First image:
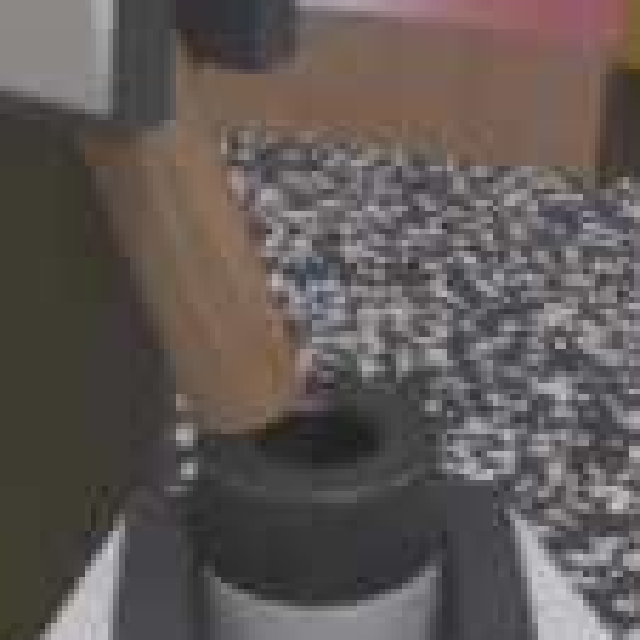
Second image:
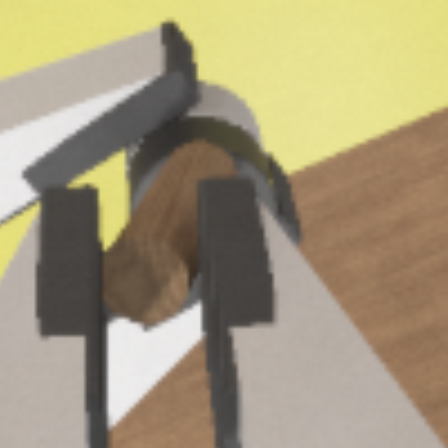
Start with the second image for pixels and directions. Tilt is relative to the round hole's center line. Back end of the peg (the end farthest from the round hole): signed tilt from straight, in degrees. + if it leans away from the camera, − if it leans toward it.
-13°
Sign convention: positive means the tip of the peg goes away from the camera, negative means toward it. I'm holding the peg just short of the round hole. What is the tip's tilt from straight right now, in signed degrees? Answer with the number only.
13
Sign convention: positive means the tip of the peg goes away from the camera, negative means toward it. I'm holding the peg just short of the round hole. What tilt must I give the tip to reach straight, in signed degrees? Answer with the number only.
-13
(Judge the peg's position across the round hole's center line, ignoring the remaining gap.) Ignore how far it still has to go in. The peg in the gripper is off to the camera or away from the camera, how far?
To the camera, 7.1 mm.
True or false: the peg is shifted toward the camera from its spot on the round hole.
True
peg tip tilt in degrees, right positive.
12
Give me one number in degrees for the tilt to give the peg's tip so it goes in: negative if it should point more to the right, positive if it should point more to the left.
+12°
